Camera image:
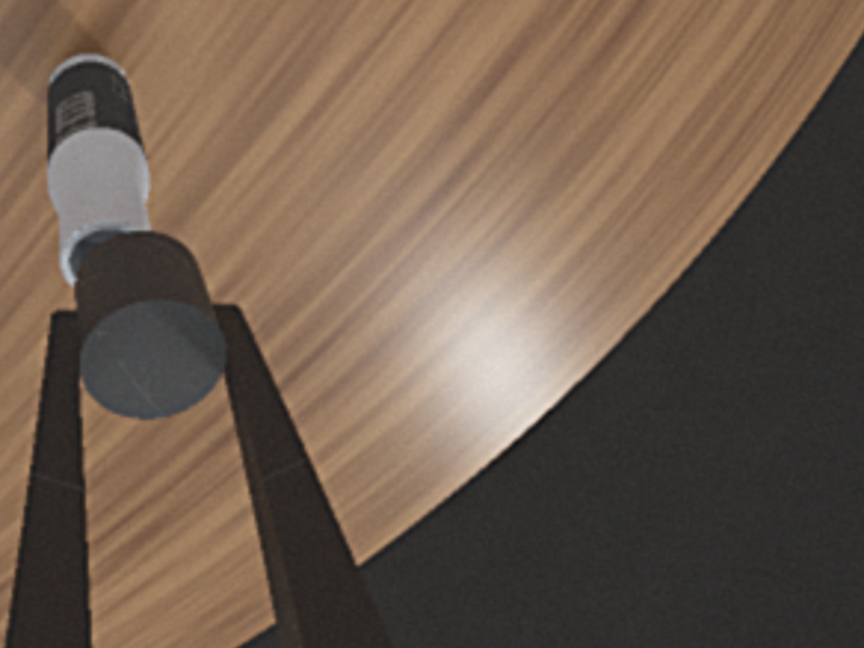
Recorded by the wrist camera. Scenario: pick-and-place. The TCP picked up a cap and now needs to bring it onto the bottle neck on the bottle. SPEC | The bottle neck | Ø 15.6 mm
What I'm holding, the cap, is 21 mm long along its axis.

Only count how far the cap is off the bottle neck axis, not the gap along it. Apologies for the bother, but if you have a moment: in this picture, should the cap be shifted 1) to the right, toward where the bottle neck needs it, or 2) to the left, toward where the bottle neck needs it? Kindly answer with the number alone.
2
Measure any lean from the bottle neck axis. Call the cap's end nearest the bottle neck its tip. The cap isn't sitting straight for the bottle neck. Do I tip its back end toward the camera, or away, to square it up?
Away
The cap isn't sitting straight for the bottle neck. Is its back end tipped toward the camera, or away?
Toward
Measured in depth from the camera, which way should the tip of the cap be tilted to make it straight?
Toward the camera
